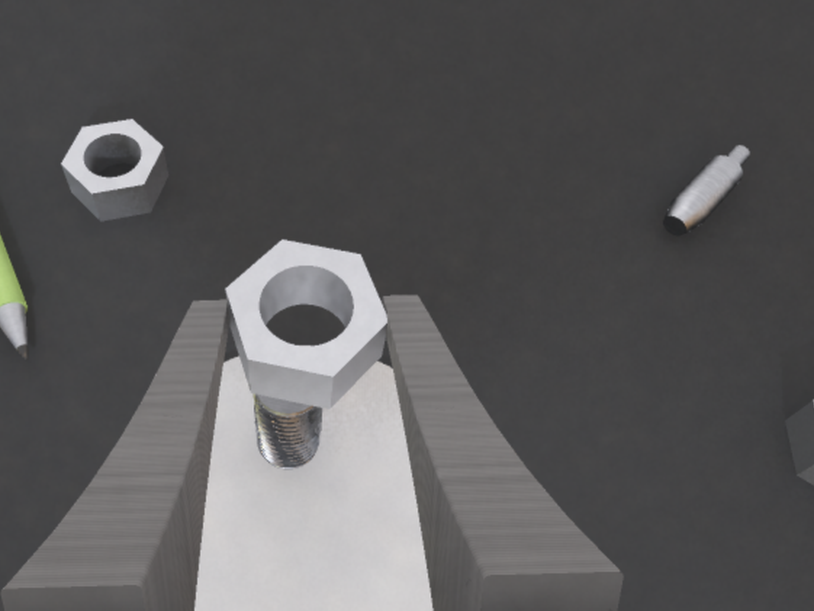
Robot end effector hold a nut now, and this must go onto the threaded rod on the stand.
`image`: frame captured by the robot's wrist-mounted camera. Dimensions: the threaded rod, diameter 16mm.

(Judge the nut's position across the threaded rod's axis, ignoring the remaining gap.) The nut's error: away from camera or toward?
Toward the camera.
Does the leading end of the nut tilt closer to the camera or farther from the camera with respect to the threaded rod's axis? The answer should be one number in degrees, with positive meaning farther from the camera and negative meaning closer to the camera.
-1
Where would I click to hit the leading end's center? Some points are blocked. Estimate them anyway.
(305, 341)
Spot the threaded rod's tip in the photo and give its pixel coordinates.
(288, 381)
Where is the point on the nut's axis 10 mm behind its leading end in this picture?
(306, 314)
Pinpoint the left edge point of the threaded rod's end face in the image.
(254, 381)
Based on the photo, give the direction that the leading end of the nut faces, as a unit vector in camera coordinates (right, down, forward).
[-0.02, 0.54, 0.84]
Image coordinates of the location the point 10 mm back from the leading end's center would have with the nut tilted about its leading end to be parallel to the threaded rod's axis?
(306, 315)
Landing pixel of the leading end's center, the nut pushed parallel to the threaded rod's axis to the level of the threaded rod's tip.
(303, 387)
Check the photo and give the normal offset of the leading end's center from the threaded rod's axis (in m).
0.003
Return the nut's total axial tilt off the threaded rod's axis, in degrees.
1
